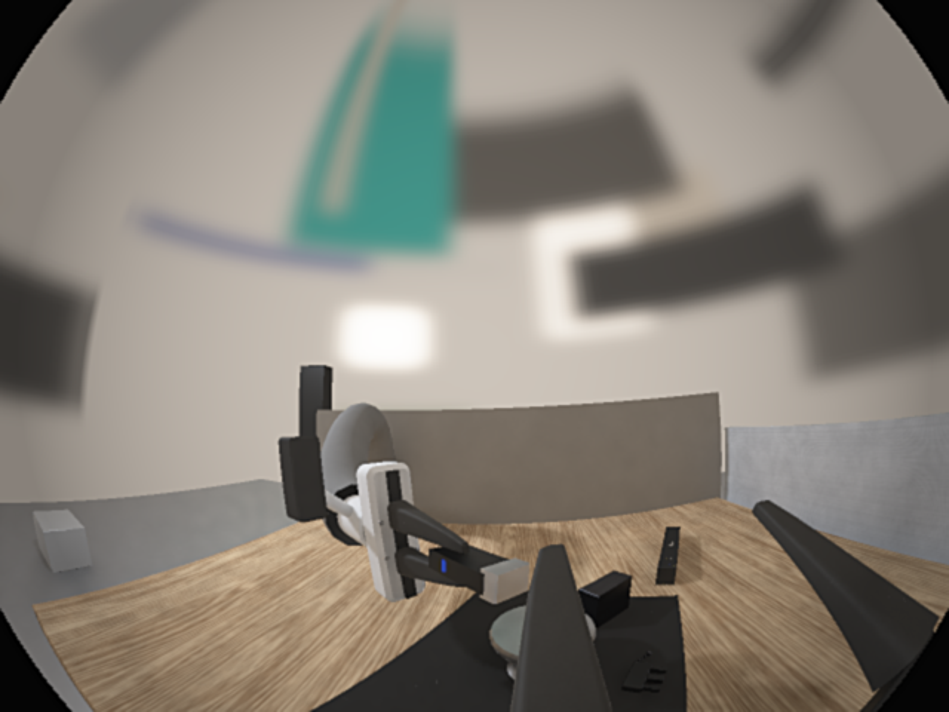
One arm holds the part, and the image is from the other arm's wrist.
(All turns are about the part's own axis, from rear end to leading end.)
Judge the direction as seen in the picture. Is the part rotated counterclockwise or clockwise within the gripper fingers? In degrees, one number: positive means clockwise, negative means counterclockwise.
8
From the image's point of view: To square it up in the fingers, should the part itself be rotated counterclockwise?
yes
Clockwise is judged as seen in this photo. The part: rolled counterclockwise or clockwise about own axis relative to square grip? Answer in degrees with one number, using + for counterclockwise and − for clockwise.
-8
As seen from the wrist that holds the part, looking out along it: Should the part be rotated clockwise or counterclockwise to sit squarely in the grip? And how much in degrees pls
clockwise, 8 deg
